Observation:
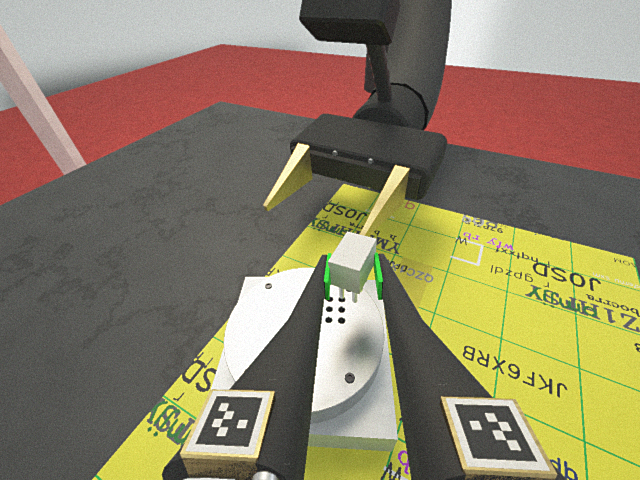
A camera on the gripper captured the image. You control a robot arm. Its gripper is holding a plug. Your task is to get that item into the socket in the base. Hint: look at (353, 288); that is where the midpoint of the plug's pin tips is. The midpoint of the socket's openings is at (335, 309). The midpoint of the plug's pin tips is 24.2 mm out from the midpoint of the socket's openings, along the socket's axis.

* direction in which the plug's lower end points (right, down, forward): [0.08, 0.74, 0.67]
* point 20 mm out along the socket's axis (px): (335, 290)
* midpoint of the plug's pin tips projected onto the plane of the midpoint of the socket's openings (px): (352, 311)
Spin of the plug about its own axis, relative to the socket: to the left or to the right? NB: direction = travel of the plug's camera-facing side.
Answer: left
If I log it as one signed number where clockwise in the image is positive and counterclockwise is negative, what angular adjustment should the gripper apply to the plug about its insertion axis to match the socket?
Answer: -23°
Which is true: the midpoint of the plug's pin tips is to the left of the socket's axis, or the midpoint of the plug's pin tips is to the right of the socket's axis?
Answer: right
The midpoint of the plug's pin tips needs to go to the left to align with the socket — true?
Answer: yes
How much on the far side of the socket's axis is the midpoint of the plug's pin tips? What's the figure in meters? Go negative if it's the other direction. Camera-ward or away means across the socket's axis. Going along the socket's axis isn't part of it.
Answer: -0.0013
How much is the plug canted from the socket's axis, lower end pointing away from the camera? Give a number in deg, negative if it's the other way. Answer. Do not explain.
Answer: -1
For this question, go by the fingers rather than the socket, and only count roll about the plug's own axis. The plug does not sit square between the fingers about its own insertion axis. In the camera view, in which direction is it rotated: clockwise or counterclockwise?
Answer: Clockwise
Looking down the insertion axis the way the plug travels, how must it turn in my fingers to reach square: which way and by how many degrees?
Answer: Counterclockwise, 23 degrees
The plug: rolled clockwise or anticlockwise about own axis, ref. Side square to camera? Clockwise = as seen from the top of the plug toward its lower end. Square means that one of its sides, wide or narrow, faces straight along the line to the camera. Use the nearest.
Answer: clockwise
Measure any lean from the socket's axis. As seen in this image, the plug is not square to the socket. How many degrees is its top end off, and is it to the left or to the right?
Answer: 3 degrees, to the left
